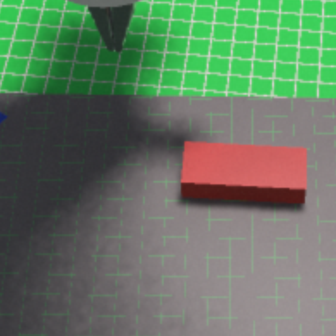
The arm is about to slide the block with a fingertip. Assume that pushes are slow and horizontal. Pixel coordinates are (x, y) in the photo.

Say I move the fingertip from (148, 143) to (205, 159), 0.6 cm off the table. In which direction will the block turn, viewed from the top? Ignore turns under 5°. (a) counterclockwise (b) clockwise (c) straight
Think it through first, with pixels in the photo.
In the photo, it goes mostly right.
The center of mass is at (244, 172).
The push's line passes through the center of mass.
Pushing right, through the center of mass, slides it with almost no turn.
Answer: c
